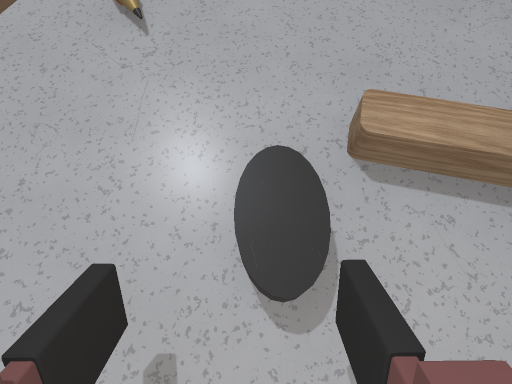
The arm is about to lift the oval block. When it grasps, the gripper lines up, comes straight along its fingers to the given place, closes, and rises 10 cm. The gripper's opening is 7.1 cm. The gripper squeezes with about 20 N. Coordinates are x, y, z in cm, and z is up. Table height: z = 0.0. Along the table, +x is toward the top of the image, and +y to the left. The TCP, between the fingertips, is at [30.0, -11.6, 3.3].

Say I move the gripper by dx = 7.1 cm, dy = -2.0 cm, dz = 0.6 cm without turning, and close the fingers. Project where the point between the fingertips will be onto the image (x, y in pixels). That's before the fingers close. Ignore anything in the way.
[283, 114]

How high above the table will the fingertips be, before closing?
3.8 cm

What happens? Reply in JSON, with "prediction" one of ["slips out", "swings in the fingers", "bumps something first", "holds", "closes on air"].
{"prediction": "closes on air"}
